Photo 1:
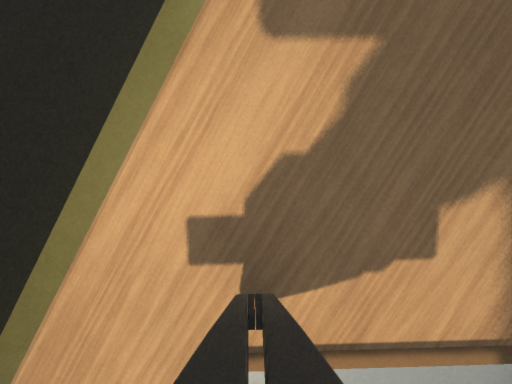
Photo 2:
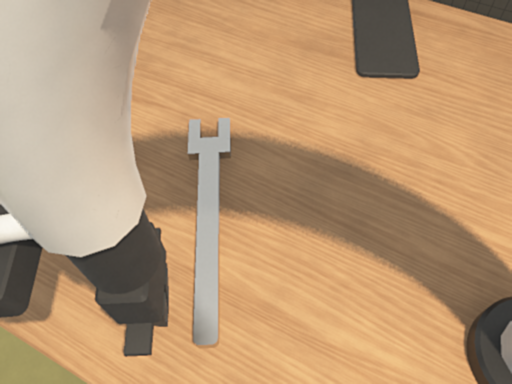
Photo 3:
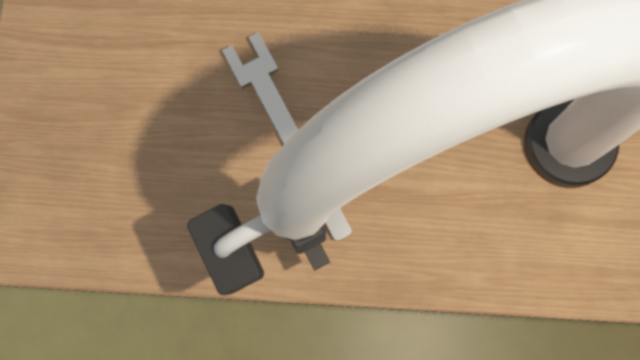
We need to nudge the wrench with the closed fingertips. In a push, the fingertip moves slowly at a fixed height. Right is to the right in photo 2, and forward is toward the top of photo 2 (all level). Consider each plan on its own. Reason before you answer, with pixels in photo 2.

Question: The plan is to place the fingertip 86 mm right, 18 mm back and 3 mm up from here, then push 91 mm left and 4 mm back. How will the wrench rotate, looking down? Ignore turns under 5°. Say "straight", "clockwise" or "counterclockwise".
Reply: Center of mass: [208, 207]
Path: [271, 340] to [154, 345]
Looking along the push, its line passes 122 mm left of the center of mass.
Pushing on the left turns it clockwise.
Answer: clockwise

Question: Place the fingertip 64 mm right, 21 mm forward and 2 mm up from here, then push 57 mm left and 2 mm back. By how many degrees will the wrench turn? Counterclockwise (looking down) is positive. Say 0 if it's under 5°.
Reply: Center of mass: [208, 207]
Path: [244, 291] to [175, 294]
Looking along the push, its line passes 81 mm left of the center of mass.
Pushing on the left turns it clockwise.
Answer: -17

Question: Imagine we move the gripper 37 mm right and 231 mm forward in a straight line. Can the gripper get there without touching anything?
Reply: Path of the gripper's tip: [164, 318] to [222, 103]
Height above the table: 4 mm to 4 mm
After 103 mm, a finger hits the wrench at [197, 206].
Answer: No.

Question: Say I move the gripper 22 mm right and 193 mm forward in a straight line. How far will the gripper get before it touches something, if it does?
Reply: Path of the gripper's tip: [164, 318] to [205, 131]
Height above the table: 4 mm to 4 mm
After 134 mm, a finger hits the wrench at [198, 182].
Answer: About 134 mm

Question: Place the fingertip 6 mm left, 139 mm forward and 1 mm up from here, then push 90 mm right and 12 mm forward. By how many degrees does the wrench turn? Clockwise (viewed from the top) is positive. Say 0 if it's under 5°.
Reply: Center of mass: [208, 207]
Path: [173, 174] to [266, 163]
Looking along the push, its line passes 43 mm left of the center of mass.
Pushing on the left turns it clockwise.
Answer: 30

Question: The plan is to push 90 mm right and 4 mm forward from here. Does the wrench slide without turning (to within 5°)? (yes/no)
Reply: Center of mass: [208, 207]
Path: [164, 318] to [276, 312]
Looking along the push, its line passes 100 mm right of the center of mass.
Pushing on the right turns it counterclockwise.
Answer: no
